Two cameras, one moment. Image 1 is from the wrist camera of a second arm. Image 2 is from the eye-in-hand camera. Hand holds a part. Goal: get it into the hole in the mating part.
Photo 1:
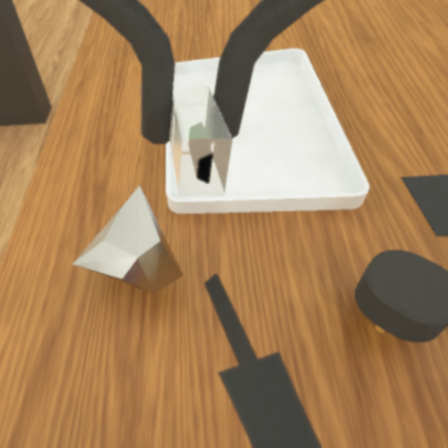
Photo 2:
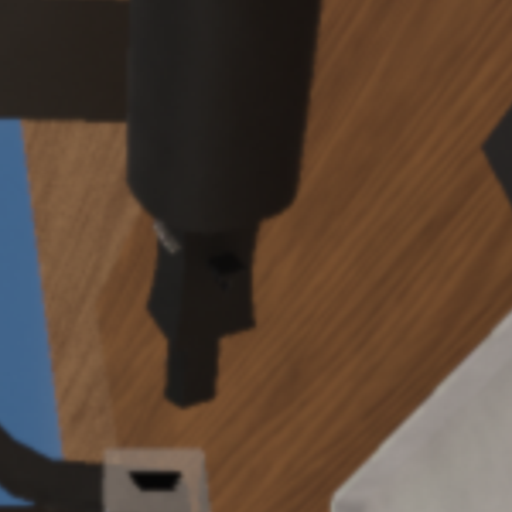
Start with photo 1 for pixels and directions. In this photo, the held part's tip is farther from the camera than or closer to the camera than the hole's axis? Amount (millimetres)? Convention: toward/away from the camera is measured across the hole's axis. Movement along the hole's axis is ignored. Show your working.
Photo 1: leading end at (215, 288), hole at (204, 169)
Photo 2: leading end at (193, 397), hole at (155, 480)
Let g be the gap along the axis, d the offset away from photo 1's camera, and s the offset to the right in photo 1
s ≈ -2.6 mm
In photo 1 it looks 14.6 mm out along the axis: 0.58 g + 0.81 d + 0.03 s = 14.6
In photo 2 it looks 3.3 mm across the axis (right is positive): 0.92 d - 0.39 s = 3.3
Solving: g = 21.8 mm, d = 2.5 mm
Answer: 2.5 mm farther

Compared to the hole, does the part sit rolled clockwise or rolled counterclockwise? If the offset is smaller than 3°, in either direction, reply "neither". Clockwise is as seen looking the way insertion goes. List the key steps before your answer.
Across its leading end, its midline runs from (207, 291) to (222, 285)
Matched to the hole, that would run from (207, 289) to (223, 287)
So it's rolled about 22° counterclockwise
Answer: Counterclockwise

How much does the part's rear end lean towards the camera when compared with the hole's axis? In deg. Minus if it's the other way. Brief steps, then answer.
If it were straight, the part would be seen about 52° from end-on
It's seen about 57° from end-on
Its rear end leans 57 - 52 = 5° farther from the camera, so its leading end points closer to the camera
Answer: -5

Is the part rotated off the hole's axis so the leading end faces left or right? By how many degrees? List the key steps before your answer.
Leading end at (215, 288)
10 mm back along its center line: (251, 369)
If it were straight, that would be at (233, 368)
The difference has a component of 18.1 px right
At about 10.19 px/mm, that's 18.1 / 10.19 = 1.8 mm
Its rear end leans asin(1.8 / 10) = 10° that way, so its leading end points left
Answer: 10° left
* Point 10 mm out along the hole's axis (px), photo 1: (215, 207)
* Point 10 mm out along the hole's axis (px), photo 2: (157, 438)
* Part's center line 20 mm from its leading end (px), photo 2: (205, 248)
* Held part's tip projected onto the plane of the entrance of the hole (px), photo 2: (184, 496)
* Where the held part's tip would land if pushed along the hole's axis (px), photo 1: (191, 184)
